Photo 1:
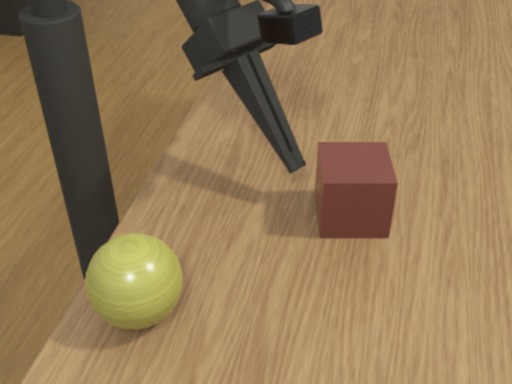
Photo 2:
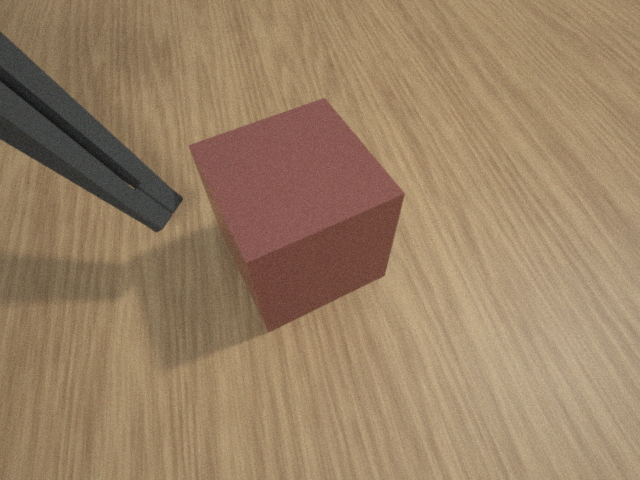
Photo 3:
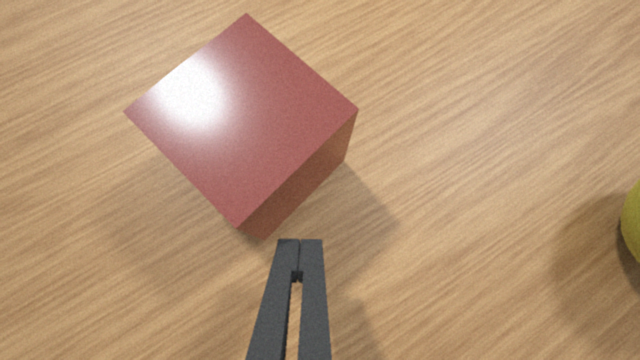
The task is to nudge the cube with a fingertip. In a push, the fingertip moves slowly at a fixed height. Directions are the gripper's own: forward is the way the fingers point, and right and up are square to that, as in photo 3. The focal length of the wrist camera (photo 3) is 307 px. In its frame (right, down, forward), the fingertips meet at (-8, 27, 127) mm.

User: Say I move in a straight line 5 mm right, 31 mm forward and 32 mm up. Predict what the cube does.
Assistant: It slides, and turns counterclockwise by about 20° (seen from above).

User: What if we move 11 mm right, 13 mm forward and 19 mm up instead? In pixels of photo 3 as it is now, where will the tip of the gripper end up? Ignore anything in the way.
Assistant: (327, 189)

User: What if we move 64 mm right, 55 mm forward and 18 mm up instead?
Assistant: (423, 154)

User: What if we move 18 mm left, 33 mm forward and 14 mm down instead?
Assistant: (269, 222)
